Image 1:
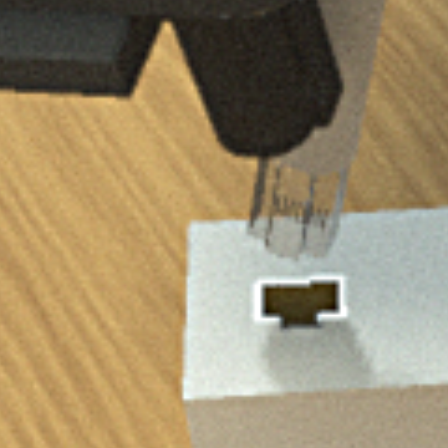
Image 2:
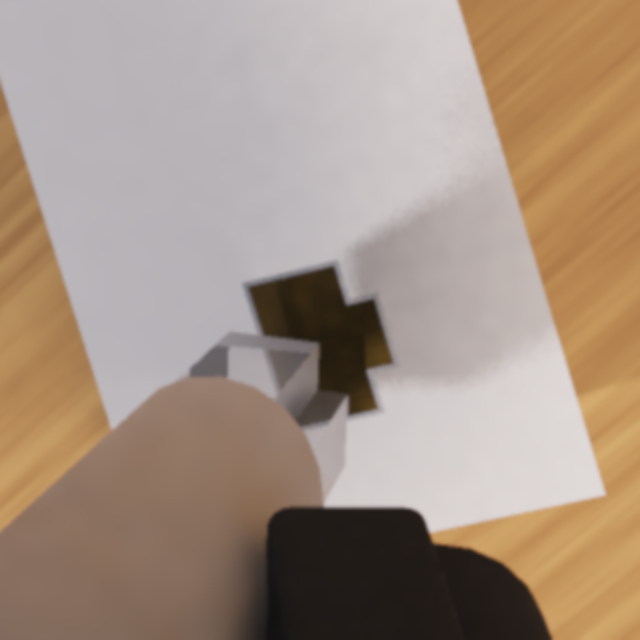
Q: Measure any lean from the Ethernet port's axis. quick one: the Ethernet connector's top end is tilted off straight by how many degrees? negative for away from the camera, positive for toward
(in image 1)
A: -7°
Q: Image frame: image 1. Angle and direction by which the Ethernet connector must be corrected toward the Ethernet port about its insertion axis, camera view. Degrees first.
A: 18° counterclockwise
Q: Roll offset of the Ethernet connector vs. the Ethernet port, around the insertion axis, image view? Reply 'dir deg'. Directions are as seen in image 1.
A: cw 18
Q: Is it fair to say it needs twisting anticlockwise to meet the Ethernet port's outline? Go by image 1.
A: Yes
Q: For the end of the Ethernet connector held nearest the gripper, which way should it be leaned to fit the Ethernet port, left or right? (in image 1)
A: left
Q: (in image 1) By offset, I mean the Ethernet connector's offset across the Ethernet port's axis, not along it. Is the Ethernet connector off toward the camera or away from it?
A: away
